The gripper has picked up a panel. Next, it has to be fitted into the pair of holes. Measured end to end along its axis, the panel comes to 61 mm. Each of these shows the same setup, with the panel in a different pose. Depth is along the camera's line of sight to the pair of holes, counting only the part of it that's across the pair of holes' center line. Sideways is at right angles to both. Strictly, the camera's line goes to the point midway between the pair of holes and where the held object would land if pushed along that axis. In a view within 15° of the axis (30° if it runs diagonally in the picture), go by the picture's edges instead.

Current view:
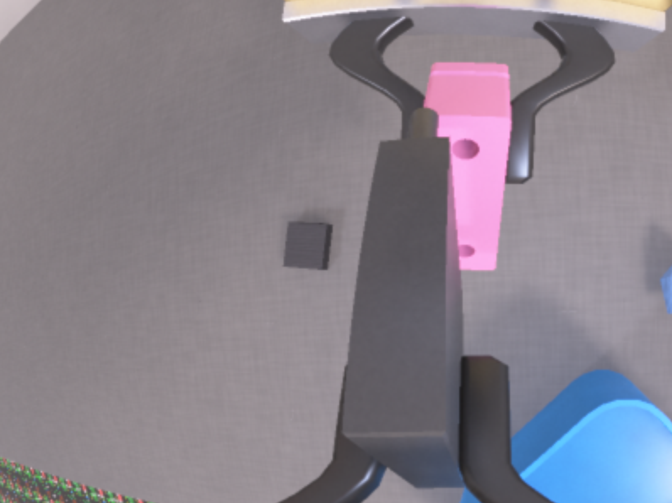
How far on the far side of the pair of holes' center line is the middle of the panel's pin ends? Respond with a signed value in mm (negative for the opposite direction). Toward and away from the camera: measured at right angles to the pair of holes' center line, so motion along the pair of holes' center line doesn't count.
-8.0
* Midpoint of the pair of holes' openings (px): (464, 206)
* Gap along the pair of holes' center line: 0.3 mm

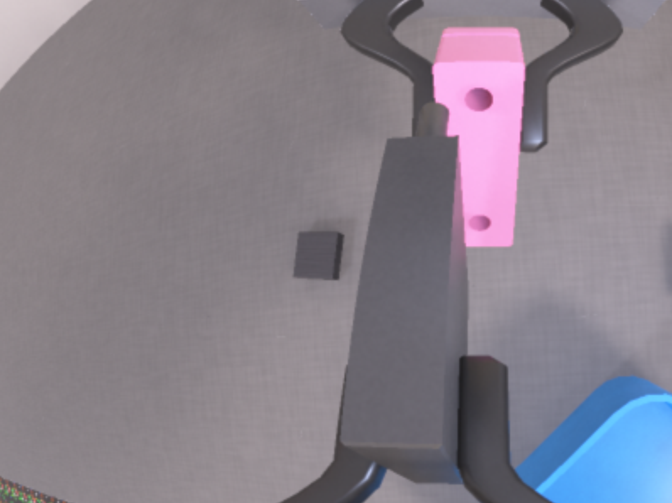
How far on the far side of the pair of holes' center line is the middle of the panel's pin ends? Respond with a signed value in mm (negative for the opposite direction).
-0.8
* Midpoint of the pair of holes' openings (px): (479, 167)
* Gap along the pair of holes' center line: 4.6 mm

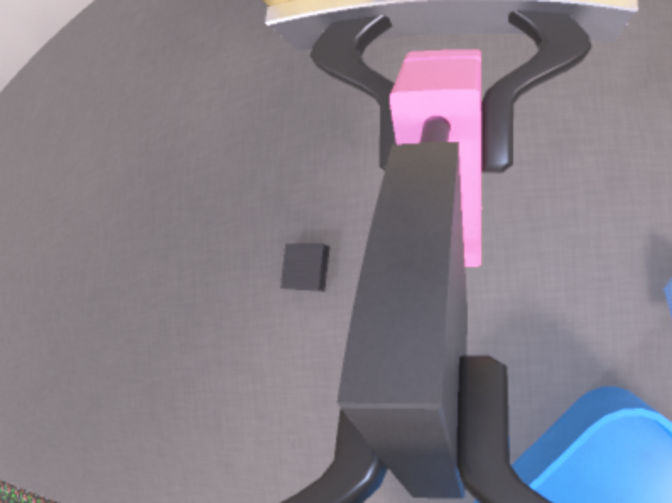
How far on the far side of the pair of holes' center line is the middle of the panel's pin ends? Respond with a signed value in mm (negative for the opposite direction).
0.0
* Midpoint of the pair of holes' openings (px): (442, 192)
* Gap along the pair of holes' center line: 1.0 mm

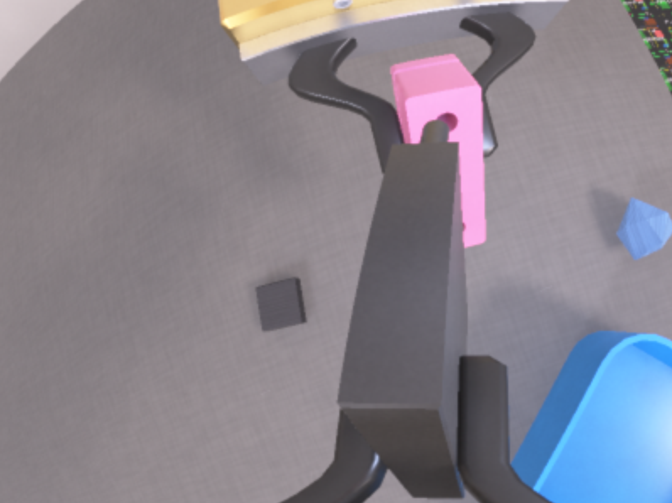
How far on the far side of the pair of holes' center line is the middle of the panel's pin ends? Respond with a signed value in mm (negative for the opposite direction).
-7.6
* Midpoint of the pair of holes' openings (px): (451, 180)
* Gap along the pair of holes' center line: 12.7 mm

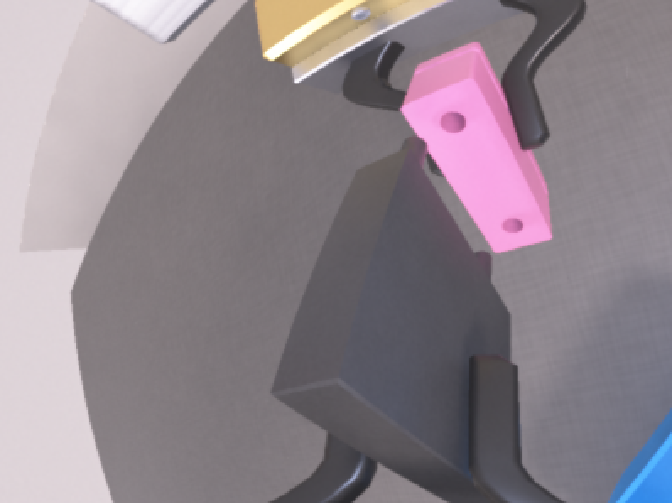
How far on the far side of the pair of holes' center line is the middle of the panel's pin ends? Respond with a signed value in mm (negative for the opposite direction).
2.2
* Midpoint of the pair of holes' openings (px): (486, 178)
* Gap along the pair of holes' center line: 8.4 mm

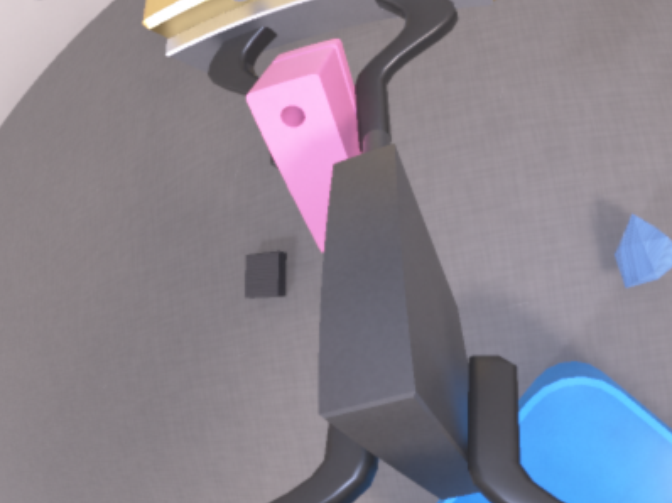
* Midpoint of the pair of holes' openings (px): (318, 176)
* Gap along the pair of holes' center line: 7.1 mm

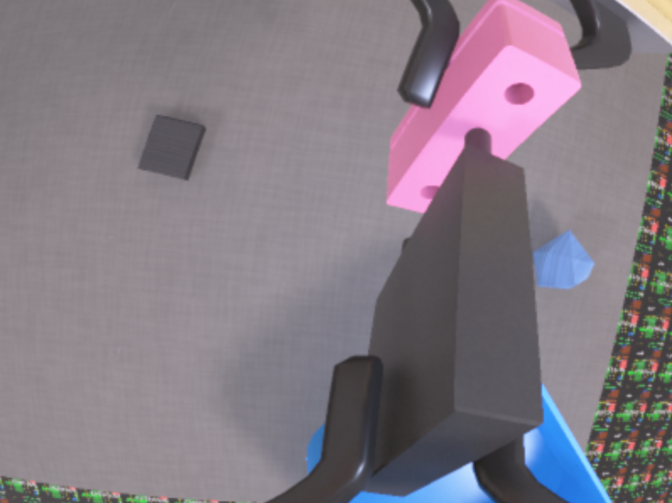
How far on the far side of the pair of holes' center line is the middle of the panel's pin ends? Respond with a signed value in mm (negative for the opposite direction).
10.7
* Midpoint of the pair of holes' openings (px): (469, 147)
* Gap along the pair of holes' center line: 4.3 mm
